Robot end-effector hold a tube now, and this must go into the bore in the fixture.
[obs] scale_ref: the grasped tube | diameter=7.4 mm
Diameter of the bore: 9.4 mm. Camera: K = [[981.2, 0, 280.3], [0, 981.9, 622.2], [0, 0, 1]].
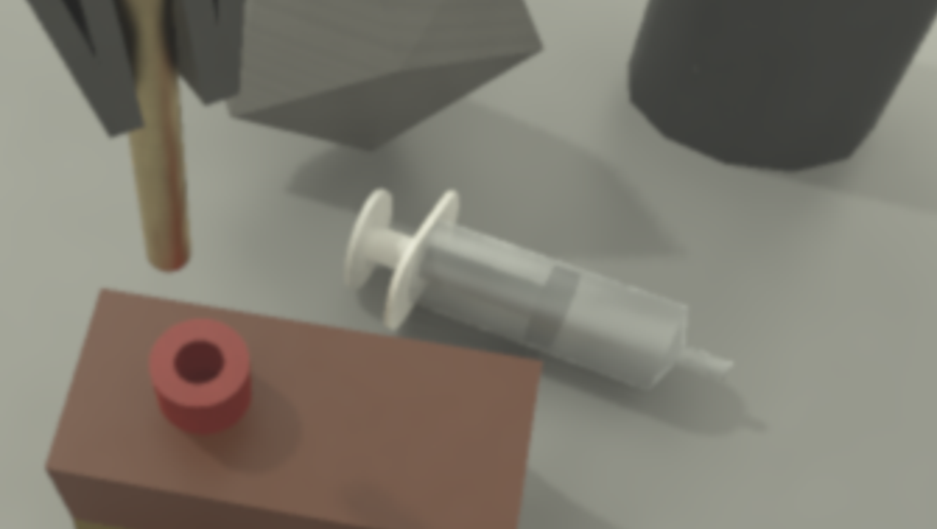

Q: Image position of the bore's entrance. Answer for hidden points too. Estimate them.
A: (199, 362)

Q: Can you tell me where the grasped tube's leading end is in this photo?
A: (168, 252)

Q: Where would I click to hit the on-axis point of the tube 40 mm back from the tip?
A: (147, 60)

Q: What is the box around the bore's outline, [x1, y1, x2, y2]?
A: [173, 340, 224, 384]

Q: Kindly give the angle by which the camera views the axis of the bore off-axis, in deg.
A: 33°

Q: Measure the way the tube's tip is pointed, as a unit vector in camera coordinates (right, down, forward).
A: [-0.05, 0.21, 0.98]

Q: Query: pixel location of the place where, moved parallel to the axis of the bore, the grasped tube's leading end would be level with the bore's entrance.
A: (185, 338)

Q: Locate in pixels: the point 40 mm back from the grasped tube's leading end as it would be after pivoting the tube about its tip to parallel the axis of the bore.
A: (125, 33)

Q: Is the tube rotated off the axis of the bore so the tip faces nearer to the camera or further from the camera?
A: Further

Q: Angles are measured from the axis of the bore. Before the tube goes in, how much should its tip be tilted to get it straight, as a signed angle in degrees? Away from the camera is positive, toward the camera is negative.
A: -6°

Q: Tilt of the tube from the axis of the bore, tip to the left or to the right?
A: Left

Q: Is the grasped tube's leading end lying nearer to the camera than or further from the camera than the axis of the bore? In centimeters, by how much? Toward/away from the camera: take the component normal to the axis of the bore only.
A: Further, 0.54 cm

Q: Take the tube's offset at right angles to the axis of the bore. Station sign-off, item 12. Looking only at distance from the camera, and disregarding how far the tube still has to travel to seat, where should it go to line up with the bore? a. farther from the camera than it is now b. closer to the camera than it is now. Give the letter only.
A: b

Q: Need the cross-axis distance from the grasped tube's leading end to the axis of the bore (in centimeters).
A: 0.56 cm
